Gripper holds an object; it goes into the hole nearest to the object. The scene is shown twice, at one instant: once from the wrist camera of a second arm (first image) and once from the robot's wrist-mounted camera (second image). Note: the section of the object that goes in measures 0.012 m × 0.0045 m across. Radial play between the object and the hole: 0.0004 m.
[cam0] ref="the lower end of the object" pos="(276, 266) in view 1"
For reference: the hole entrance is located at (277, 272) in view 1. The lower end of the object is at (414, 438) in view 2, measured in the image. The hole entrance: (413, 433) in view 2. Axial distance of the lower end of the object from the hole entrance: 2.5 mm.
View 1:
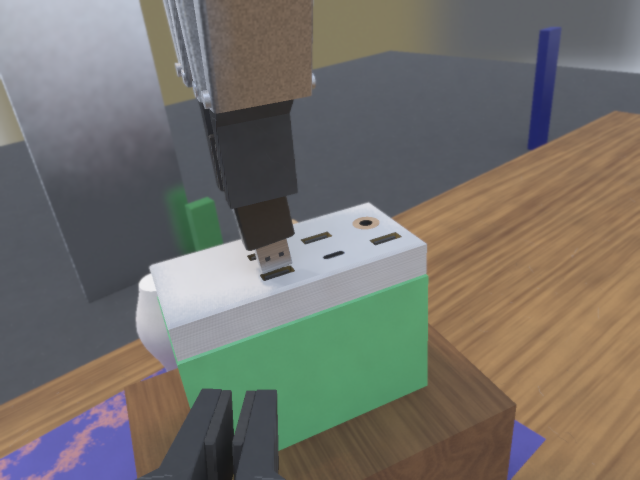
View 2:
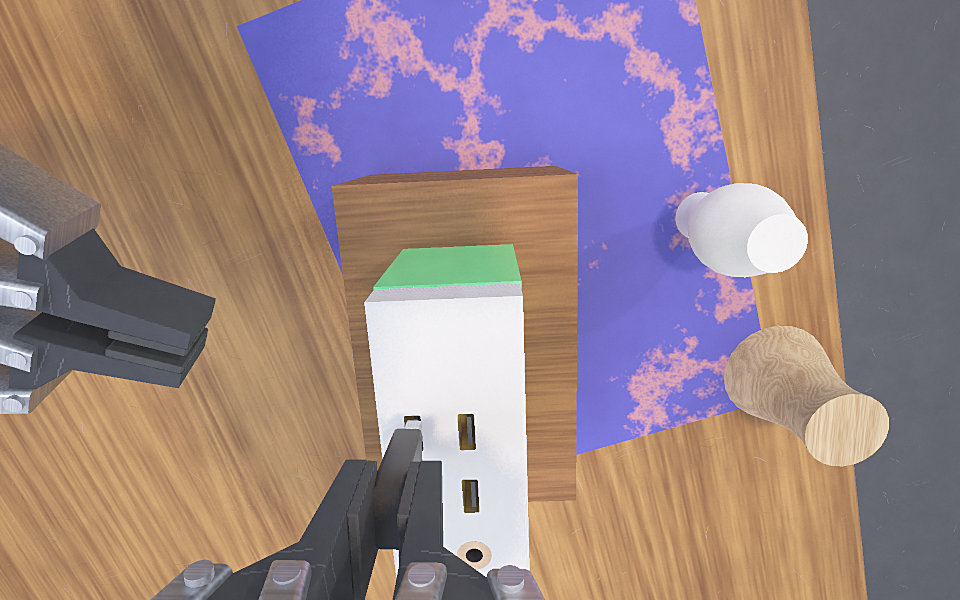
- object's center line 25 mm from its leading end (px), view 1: (260, 207)
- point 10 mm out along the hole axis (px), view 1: (273, 249)
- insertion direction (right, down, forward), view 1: [0.09, 0.87, 0.48]
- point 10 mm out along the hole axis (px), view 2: (409, 452)
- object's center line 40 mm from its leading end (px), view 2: (389, 518)
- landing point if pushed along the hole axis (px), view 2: (415, 434)
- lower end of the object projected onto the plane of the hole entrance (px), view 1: (277, 272)

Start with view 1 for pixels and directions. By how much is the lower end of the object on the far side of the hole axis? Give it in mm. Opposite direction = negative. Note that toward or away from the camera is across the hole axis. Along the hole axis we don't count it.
1

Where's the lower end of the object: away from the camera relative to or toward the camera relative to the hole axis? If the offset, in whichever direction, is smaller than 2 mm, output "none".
none

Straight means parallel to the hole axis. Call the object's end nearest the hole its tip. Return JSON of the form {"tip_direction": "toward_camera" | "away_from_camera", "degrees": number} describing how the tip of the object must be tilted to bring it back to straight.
{"tip_direction": "toward_camera", "degrees": 2}

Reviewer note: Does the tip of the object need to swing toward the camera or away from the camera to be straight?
The tip needs to swing 2° toward the camera.

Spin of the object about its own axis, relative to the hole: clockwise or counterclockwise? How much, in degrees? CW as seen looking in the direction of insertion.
clockwise, 3 degrees

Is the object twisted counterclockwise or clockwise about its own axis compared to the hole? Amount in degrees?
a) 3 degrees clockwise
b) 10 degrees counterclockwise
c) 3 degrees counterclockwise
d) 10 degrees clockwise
a

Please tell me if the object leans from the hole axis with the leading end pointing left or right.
right

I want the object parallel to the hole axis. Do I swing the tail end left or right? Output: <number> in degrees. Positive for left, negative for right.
-5
